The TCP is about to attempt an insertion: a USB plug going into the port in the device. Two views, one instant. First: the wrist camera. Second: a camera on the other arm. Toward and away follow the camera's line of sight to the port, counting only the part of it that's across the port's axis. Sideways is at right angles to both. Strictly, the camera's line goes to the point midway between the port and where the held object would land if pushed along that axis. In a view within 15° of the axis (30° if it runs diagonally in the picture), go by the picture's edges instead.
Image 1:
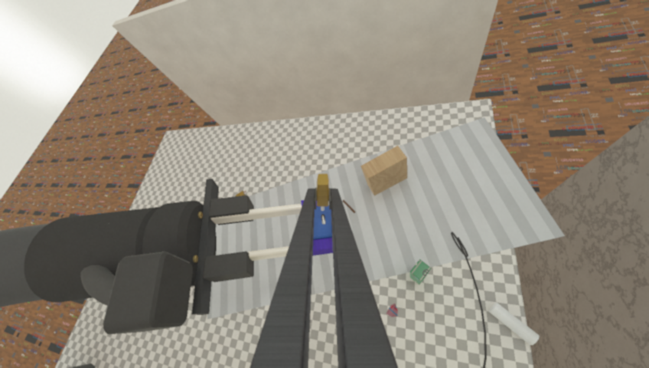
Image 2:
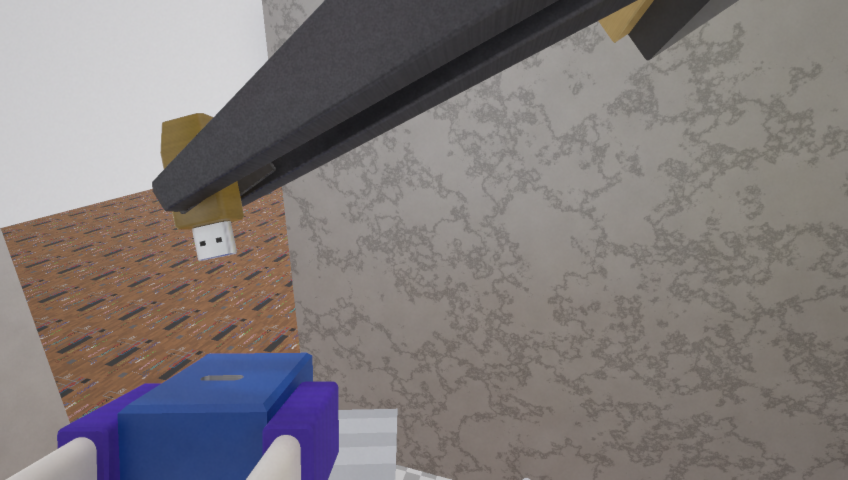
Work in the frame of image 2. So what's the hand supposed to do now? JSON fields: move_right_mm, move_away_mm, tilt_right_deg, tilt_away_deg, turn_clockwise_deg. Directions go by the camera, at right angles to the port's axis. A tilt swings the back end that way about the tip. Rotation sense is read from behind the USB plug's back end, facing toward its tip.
{"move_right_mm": 0.1, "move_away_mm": 0.2, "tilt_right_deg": 9, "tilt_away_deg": -7, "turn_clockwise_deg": -8}
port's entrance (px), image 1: (323, 219)
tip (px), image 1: (322, 206)
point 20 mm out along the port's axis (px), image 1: (323, 209)
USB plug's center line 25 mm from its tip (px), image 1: (322, 182)
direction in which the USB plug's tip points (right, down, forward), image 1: [-0.01, 0.65, 0.76]
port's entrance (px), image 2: (222, 377)
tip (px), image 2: (217, 257)
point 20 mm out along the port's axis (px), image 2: (219, 282)
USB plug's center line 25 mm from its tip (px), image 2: (193, 138)
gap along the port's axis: 25.3 mm
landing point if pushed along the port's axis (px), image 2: (221, 378)
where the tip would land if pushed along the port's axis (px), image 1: (323, 219)
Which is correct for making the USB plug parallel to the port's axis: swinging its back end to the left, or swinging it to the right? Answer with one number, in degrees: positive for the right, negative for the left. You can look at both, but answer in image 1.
-1
